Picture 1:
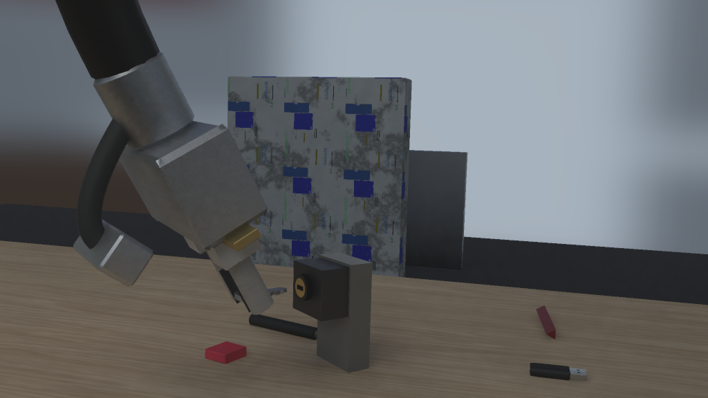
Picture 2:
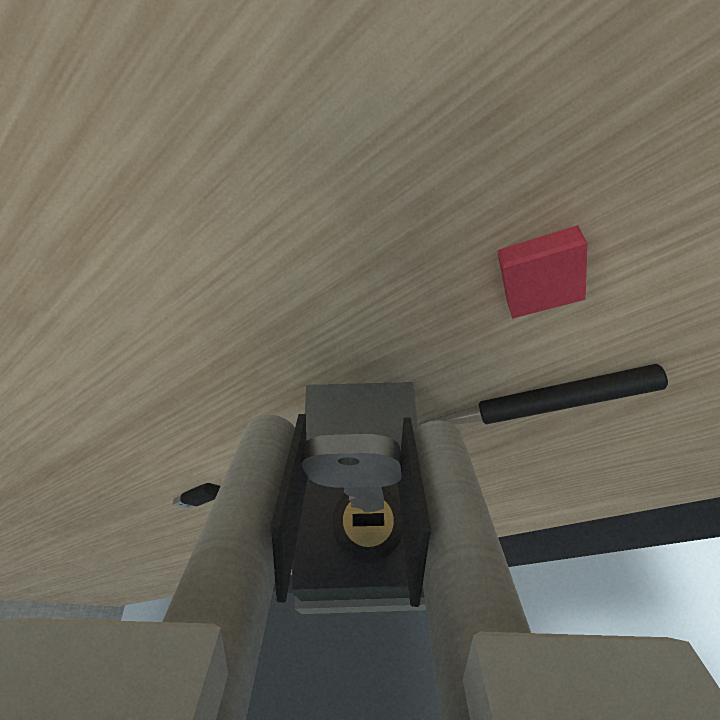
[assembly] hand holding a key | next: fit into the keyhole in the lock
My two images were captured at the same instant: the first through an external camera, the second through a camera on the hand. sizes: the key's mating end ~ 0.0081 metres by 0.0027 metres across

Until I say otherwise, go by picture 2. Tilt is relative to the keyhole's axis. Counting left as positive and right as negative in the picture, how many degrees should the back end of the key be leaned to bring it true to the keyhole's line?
-7°

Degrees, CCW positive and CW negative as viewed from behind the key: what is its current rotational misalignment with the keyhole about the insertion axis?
-3°

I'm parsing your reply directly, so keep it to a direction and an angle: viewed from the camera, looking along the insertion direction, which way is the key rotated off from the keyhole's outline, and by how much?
clockwise 3°
